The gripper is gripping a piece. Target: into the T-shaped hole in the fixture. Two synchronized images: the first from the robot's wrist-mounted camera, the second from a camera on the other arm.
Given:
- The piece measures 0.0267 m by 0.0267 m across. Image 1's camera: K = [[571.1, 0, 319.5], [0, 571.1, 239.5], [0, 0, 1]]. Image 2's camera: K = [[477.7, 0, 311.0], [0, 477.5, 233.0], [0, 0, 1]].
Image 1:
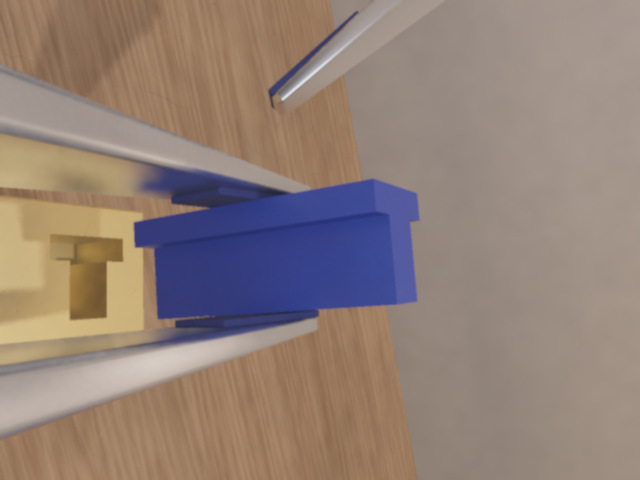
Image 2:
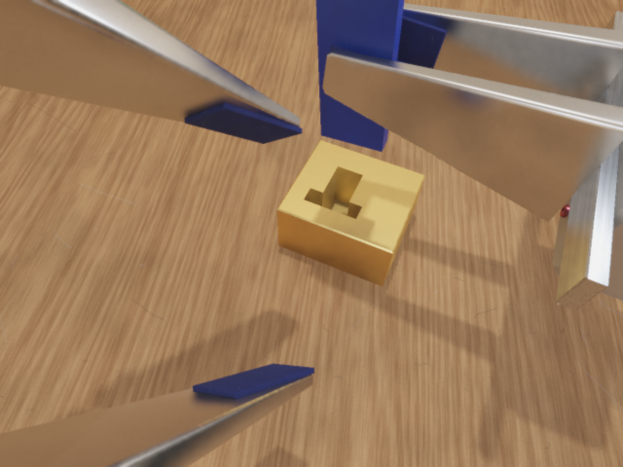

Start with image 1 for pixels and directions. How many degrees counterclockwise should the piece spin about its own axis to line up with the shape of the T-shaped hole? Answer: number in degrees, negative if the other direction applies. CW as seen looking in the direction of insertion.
-0.9
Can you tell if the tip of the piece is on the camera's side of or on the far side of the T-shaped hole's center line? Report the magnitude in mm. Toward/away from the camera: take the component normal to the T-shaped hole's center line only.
5.9 mm to the camera's side
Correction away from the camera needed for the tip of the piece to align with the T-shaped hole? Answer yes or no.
Yes
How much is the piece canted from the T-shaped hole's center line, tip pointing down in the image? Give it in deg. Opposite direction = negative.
1.9
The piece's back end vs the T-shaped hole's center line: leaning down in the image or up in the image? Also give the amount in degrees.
1.9° up
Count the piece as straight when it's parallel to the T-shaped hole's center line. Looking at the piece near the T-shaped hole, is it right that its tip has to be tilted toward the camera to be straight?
No
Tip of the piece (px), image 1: (171, 271)
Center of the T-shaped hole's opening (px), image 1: (88, 277)
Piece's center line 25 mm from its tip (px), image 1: (241, 263)
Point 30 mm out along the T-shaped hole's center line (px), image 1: (148, 273)
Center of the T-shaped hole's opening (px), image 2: (340, 189)
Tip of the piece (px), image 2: (361, 122)
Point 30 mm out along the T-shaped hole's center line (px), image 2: (345, 146)
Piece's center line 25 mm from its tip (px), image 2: (364, 73)
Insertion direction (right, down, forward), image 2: [-0.03, 0.57, 0.82]
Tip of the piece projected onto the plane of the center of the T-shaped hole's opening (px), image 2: (351, 192)
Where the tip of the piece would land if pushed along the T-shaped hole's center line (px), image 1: (73, 278)
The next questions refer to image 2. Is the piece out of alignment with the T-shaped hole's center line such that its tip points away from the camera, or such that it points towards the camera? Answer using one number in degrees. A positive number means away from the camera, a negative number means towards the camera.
1.1
